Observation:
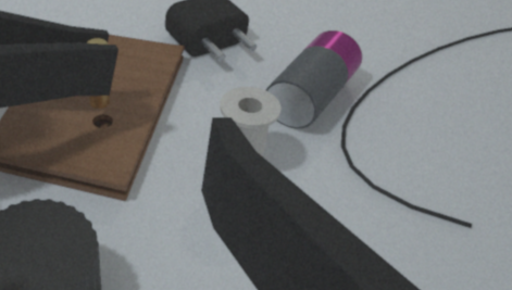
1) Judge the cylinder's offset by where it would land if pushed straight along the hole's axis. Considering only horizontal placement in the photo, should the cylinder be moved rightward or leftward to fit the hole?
It should be moved rightward.
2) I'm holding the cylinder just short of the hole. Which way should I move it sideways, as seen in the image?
Right.
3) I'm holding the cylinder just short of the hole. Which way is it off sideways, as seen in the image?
Left.
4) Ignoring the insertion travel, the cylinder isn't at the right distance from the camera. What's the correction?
Bring it closer to the camera.
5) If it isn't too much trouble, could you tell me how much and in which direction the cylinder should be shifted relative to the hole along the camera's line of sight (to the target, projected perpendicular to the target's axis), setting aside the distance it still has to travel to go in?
1.9 mm toward the camera
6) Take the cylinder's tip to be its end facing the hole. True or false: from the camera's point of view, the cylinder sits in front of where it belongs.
False
